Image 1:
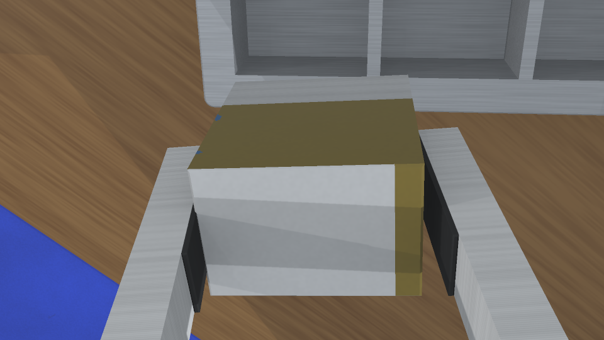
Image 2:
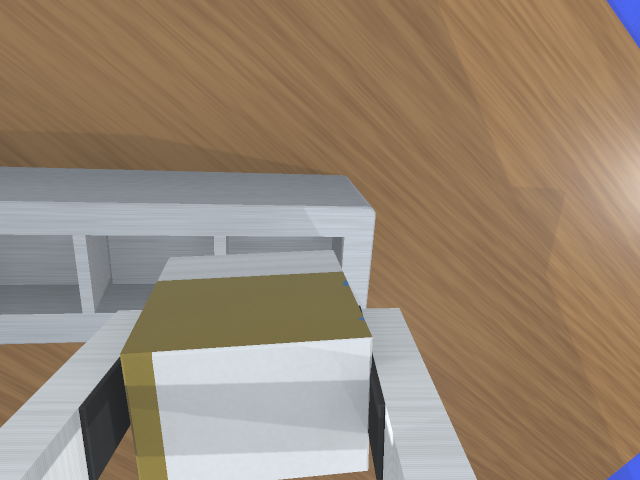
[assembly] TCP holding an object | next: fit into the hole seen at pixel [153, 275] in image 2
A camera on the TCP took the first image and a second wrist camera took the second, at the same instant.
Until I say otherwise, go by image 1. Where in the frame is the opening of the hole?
(452, 30)
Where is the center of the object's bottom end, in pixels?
(323, 131)
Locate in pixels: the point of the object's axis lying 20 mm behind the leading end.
(316, 181)
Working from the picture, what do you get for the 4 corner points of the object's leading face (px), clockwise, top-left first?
(235, 81), (407, 74), (407, 179), (249, 183)
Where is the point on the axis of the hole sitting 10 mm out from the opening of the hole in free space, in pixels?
(458, 40)
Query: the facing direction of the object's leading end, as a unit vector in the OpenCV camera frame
[0.09, -0.47, 0.88]
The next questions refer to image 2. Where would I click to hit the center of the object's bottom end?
(255, 303)
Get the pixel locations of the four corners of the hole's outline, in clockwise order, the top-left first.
(85, 235), (213, 236), (215, 311), (94, 313)
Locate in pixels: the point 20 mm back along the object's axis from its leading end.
(254, 355)
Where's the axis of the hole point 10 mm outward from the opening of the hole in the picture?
(146, 291)
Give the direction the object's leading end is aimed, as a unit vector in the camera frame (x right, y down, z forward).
[-0.12, -0.31, 0.94]
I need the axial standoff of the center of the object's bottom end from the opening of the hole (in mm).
38.9
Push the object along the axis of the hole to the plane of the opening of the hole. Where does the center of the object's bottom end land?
(254, 238)
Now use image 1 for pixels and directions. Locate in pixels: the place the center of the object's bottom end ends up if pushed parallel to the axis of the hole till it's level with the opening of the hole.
(335, 74)
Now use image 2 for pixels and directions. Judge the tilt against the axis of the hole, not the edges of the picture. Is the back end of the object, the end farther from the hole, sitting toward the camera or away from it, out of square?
Toward the camera
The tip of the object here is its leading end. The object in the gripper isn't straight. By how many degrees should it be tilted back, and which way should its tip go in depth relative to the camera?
2.3°, tip toward the camera
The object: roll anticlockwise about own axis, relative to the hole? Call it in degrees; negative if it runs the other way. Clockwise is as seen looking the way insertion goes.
+3.2
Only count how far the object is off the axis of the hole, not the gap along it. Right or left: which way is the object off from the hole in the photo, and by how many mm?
Right, 24.6 mm
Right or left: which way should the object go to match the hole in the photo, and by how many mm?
Left, 24.6 mm
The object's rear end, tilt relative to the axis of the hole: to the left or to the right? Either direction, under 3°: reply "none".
none
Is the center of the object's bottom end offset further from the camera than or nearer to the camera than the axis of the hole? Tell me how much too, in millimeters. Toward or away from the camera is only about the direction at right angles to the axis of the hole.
17.7 mm nearer
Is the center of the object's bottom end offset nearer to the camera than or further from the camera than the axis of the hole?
Nearer
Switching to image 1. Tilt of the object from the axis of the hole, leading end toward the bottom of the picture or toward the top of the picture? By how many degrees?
2.5° up
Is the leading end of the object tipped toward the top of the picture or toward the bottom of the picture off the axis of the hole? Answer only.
Up
